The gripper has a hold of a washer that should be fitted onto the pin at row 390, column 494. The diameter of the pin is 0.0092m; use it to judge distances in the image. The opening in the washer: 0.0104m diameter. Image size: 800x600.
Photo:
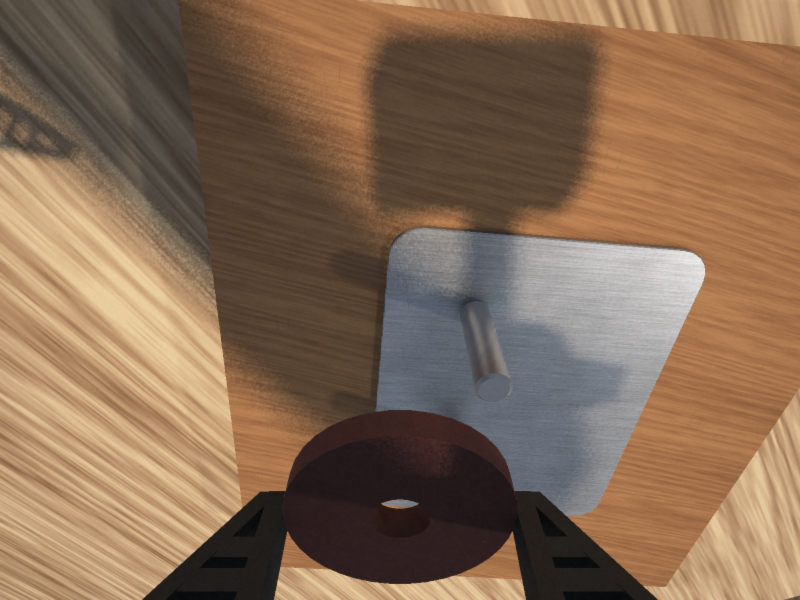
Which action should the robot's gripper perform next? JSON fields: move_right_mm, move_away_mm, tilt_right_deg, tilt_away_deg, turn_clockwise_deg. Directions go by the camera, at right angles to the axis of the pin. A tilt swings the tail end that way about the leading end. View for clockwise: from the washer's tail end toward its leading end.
{"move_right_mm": 21.9, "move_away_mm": 7.9, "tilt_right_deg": 0, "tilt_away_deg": 0, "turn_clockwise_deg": 0}
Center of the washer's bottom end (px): (400, 490)
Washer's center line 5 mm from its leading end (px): (400, 515)
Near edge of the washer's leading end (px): (381, 409)
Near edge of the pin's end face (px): (493, 378)
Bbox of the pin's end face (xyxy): [478, 378, 509, 401]
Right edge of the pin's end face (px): (509, 388)
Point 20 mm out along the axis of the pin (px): (510, 455)
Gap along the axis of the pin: 32.1 mm
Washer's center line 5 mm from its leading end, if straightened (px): (399, 515)
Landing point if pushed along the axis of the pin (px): (400, 375)
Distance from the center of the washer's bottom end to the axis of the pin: 23.3 mm
